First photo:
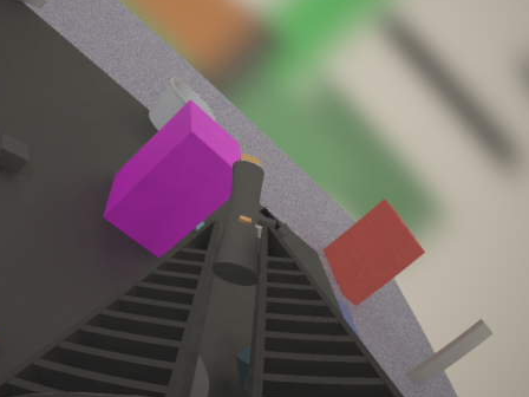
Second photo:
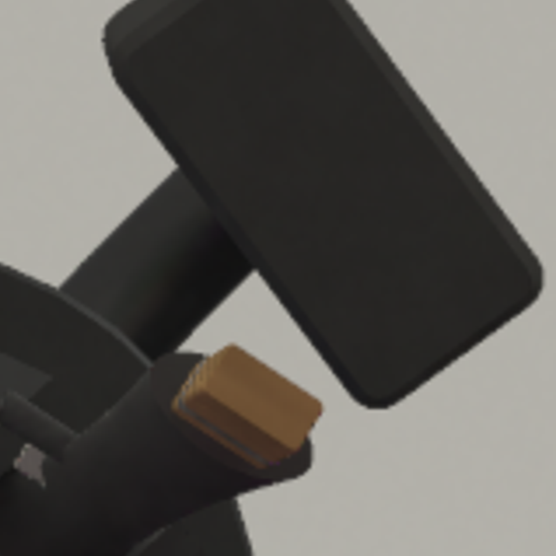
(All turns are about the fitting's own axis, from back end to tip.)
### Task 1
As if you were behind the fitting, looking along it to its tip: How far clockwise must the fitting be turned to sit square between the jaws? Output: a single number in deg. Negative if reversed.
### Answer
-16
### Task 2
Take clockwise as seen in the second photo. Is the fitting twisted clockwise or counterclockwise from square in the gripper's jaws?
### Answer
Counterclockwise
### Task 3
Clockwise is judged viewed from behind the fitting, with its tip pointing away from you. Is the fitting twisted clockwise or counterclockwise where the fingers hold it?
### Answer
Clockwise
